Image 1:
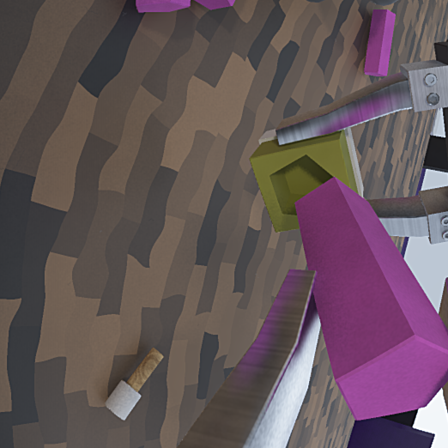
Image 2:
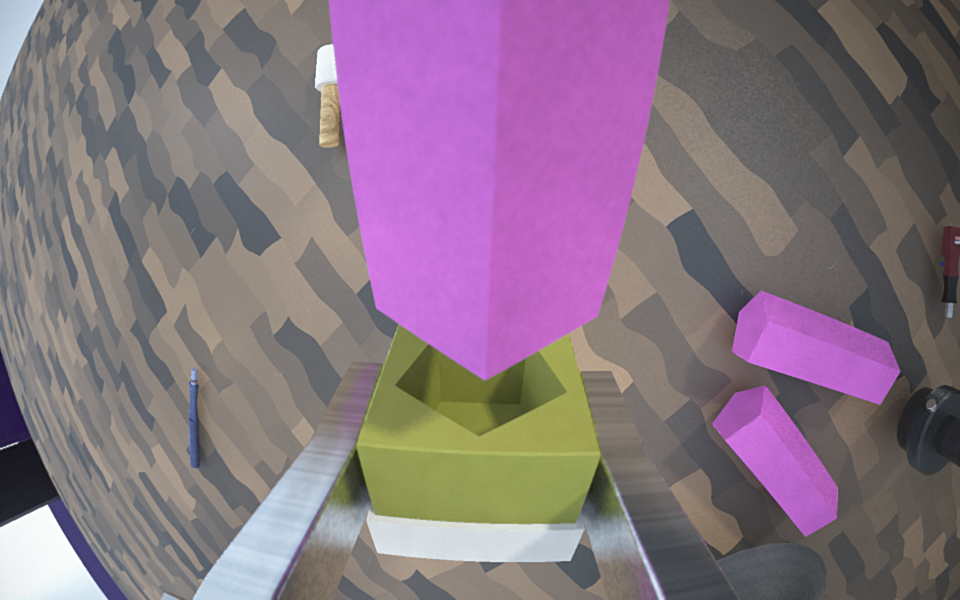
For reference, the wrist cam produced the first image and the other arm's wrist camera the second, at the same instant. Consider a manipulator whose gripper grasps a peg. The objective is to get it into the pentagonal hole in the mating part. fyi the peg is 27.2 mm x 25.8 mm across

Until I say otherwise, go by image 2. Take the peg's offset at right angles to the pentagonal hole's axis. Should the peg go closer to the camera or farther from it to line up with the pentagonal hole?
Farther

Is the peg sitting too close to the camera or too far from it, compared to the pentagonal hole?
Too close

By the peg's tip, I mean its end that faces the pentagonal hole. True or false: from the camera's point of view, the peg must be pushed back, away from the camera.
True

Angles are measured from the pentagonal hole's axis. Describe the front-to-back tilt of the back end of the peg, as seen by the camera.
Leaning toward the camera

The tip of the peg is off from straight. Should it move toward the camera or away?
toward

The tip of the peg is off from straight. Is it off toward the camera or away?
away
